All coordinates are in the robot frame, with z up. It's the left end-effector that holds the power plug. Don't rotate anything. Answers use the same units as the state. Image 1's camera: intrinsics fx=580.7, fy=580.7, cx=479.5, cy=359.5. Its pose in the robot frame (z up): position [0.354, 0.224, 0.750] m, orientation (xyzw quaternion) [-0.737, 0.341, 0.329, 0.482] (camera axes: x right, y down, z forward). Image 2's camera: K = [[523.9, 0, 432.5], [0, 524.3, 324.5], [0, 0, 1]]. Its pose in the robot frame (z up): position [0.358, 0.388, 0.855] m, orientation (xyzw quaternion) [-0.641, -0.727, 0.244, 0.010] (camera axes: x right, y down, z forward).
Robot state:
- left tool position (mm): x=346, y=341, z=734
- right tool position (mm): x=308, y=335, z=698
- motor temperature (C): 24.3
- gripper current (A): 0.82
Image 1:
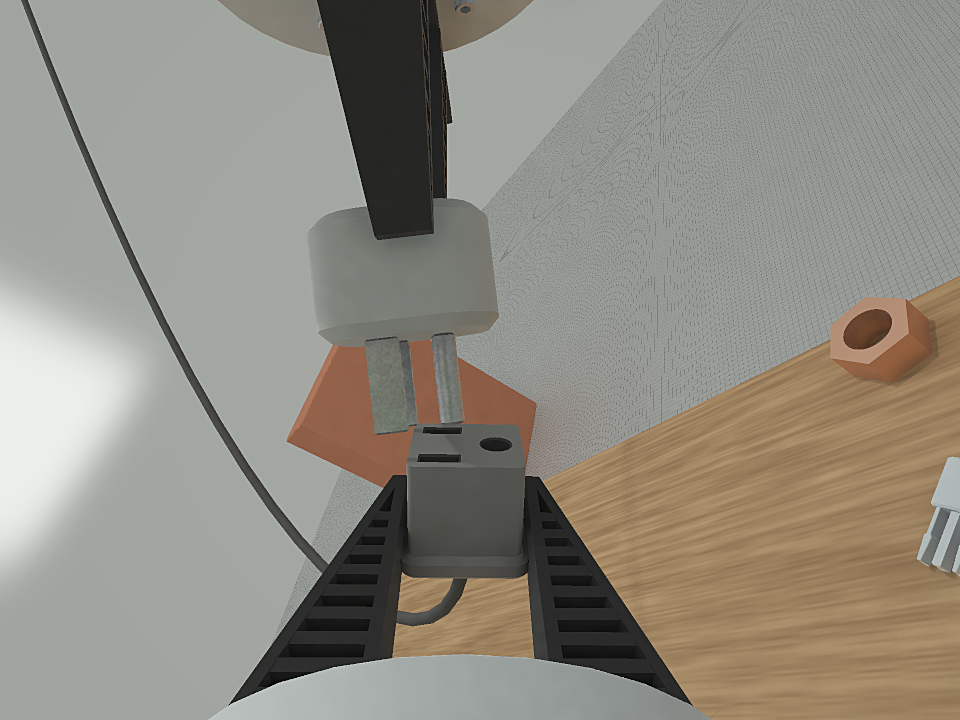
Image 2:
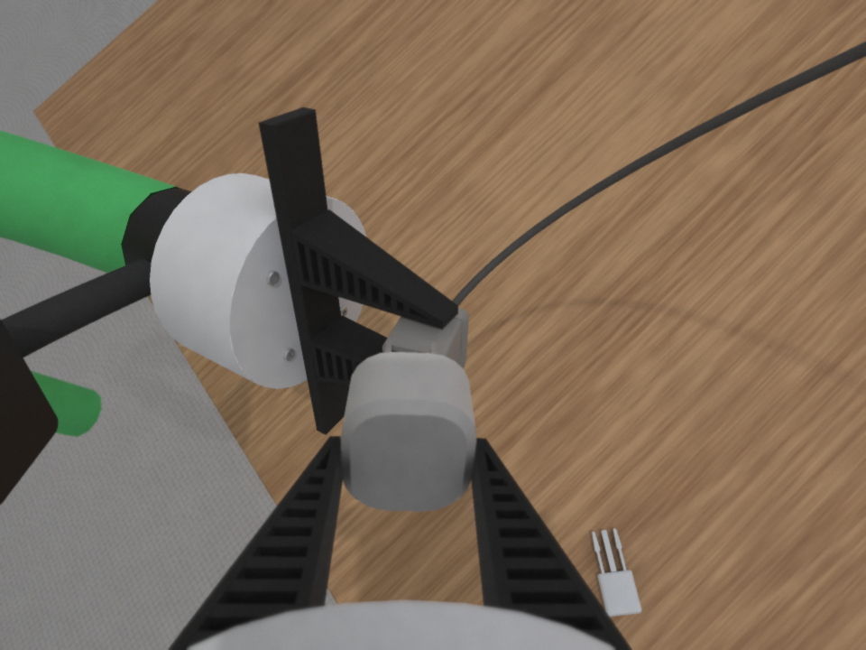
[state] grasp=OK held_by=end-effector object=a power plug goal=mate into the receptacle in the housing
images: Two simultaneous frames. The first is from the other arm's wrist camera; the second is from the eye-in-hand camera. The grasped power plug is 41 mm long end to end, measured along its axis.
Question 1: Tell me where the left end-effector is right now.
x=346, y=341, z=734
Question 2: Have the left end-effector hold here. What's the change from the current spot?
x=0, y=0, z=0
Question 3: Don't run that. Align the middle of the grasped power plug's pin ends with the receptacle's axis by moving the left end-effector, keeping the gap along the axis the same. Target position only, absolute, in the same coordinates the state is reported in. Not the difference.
x=351, y=339, z=727
